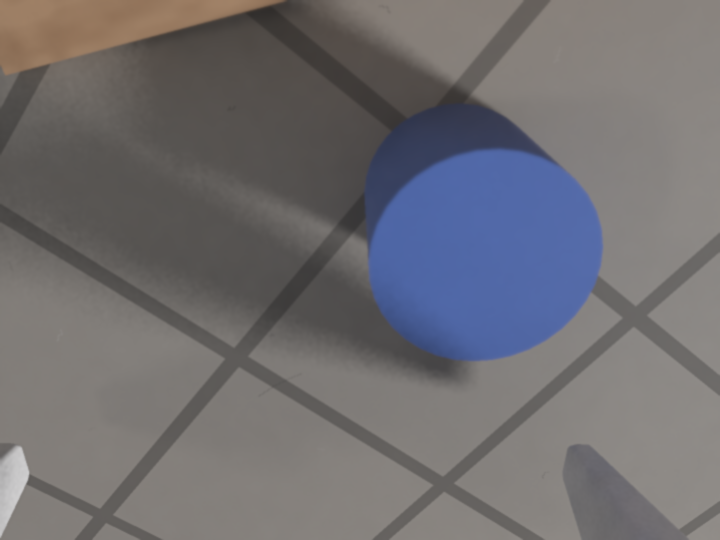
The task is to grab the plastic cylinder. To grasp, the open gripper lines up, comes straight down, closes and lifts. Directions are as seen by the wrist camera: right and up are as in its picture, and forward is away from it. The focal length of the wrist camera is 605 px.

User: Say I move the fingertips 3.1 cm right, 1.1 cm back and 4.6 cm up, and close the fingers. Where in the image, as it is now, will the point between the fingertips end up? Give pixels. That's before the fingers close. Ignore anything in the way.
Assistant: [466, 217]

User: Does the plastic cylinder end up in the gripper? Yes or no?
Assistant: Yes
